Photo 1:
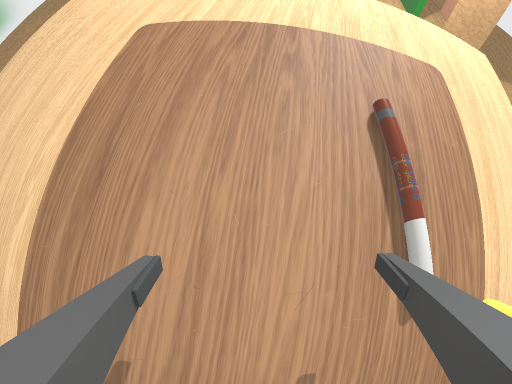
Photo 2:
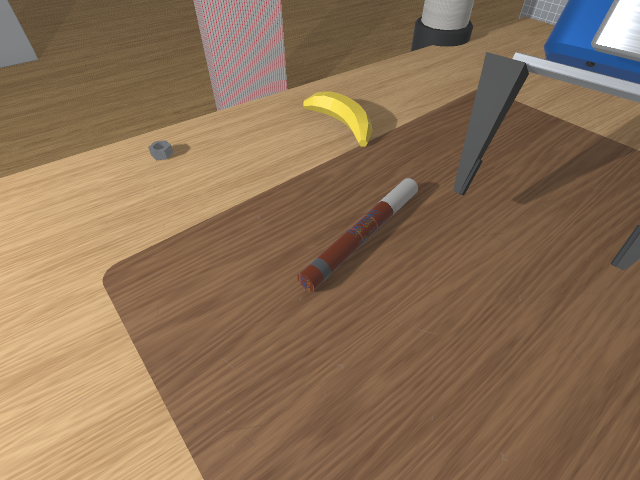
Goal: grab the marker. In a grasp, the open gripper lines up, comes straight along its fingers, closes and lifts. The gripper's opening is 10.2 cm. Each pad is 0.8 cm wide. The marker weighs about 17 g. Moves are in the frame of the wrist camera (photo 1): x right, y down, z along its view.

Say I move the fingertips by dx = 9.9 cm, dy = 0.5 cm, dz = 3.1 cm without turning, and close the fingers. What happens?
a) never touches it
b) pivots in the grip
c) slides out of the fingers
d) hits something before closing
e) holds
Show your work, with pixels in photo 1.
Open fingertips: (348, 255) and (461, 242)
Their height above the table: 0.6 cm
Way in: clear.
The fingers overlap it by 1.5 cm from their tips.
Width at the pads: 1.5 cm
Once gripped, the pads press on it head-on.
Weight: about 17 g
Center of mass: (405, 181)
The pads can hold that.
Answer: e
